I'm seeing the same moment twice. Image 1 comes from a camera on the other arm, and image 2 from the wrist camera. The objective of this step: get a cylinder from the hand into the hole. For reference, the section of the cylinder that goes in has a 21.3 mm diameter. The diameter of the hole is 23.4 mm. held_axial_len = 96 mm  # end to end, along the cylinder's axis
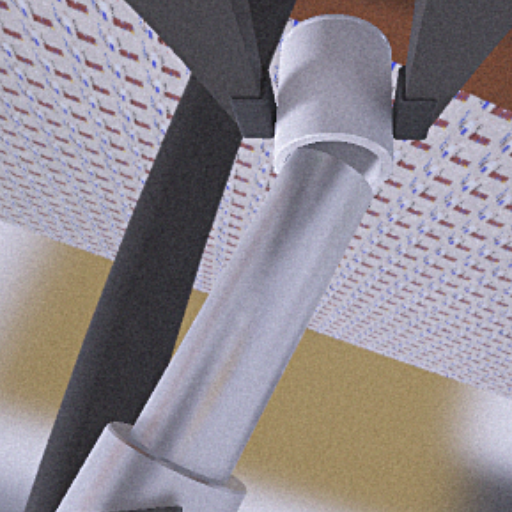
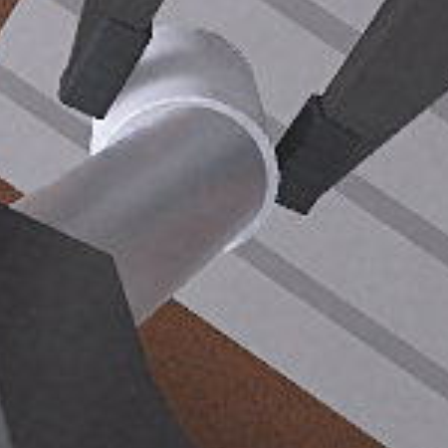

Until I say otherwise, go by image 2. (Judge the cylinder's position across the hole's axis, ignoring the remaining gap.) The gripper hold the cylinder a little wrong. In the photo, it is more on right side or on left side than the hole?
Right side
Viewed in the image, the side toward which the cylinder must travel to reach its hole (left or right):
Left
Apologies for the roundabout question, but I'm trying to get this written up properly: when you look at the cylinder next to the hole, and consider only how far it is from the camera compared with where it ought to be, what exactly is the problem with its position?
It's too close to the camera
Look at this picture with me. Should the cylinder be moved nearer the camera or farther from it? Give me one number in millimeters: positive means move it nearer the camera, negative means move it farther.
-3.3 mm
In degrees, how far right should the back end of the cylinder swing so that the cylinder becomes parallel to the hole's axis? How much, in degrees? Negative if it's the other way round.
21.9
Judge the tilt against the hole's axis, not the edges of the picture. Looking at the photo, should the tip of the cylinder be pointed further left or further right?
It should be pointed further left.
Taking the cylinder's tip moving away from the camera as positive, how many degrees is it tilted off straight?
13.1°
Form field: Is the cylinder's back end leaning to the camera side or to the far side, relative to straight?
The back end leans 13.1° to the camera side.
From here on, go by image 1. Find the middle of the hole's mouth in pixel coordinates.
[333, 168]
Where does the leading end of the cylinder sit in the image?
[331, 177]
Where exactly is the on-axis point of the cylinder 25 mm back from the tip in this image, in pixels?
[279, 272]
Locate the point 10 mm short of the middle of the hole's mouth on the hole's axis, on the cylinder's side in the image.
[332, 206]
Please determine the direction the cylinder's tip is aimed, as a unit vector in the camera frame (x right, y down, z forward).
[0.44, -0.86, 0.25]
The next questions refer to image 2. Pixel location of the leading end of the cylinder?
[197, 175]
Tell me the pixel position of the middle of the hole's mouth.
[184, 183]
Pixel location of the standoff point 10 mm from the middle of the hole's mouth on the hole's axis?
[187, 213]
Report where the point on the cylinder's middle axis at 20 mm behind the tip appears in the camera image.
[146, 212]
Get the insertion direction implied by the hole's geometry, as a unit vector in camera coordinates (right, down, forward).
[0.14, -0.46, 0.88]
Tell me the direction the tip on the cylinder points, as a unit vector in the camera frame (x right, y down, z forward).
[0.53, -0.28, 0.80]
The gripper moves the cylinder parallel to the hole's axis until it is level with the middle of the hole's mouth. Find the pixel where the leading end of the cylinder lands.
[195, 162]
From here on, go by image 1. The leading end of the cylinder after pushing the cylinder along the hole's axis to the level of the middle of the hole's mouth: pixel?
[331, 159]
